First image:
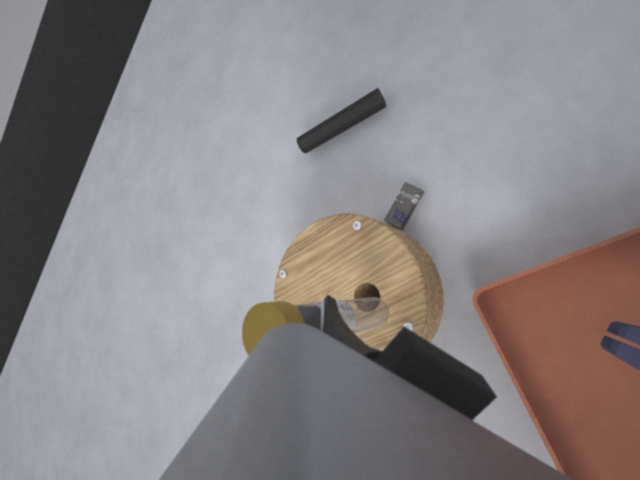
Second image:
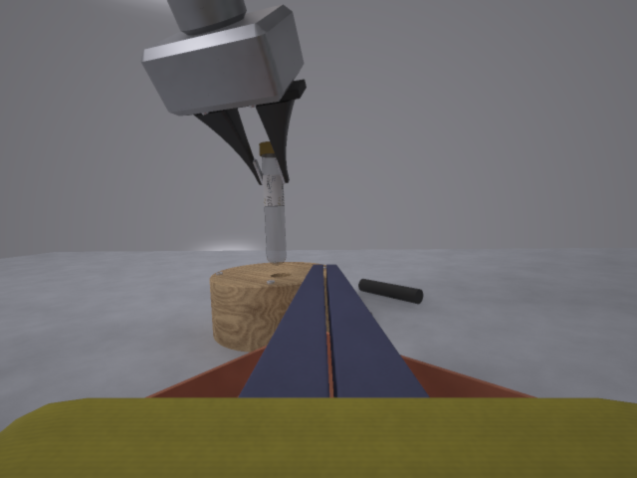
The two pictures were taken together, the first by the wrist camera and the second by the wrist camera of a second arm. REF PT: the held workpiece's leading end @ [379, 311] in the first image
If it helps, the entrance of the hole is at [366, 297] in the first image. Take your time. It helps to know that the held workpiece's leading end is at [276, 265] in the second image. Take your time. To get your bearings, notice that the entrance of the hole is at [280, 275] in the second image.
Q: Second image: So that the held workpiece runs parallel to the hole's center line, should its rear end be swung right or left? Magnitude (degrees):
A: 0 deg
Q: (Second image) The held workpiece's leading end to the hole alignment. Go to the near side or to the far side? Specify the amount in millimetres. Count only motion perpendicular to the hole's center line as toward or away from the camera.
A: 14.9 mm to the far side
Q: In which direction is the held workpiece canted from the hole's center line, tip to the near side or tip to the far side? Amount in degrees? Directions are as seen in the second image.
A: 0 deg
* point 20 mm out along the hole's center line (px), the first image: [353, 298]
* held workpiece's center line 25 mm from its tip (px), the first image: [361, 314]
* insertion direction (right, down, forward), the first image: [0.53, 0.11, 0.84]
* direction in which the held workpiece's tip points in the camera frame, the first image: [0.54, 0.12, 0.84]
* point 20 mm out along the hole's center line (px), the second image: [279, 253]
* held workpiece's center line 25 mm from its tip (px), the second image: [275, 235]
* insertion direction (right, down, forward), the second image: [0.03, 1.00, 0.08]
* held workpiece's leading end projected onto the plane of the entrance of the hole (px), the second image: [277, 278]
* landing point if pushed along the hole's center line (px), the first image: [386, 309]
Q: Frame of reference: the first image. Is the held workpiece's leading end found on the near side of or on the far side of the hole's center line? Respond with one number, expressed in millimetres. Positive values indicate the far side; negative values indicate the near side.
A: -11.9
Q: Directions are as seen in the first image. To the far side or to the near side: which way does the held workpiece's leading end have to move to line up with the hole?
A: far side
